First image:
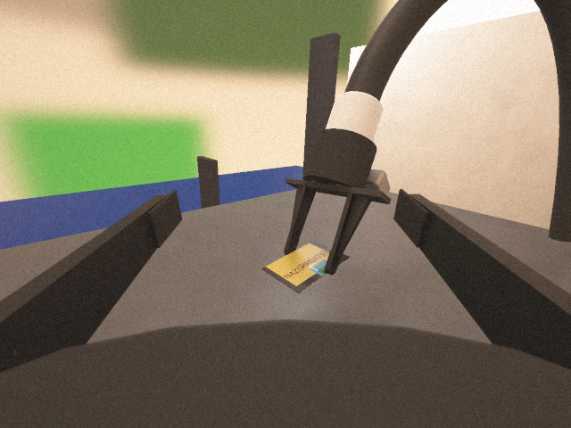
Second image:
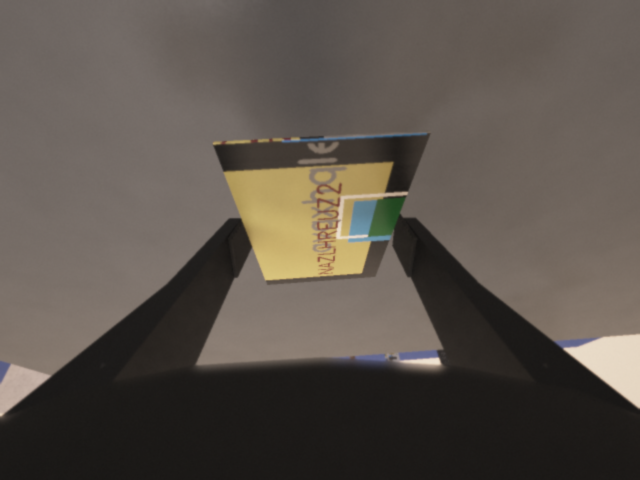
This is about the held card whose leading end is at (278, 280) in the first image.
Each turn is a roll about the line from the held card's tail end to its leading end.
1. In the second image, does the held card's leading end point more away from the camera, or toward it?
Away
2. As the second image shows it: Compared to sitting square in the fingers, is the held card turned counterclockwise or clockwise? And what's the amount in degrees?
Counterclockwise, 5°
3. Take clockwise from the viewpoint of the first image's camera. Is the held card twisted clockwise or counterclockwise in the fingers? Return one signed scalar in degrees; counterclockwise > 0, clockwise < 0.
-5
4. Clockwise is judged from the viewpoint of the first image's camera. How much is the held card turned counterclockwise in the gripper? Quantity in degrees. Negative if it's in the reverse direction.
-5
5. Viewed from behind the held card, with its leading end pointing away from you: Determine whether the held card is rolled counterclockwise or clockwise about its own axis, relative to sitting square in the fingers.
Counterclockwise
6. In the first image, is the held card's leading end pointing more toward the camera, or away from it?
Toward
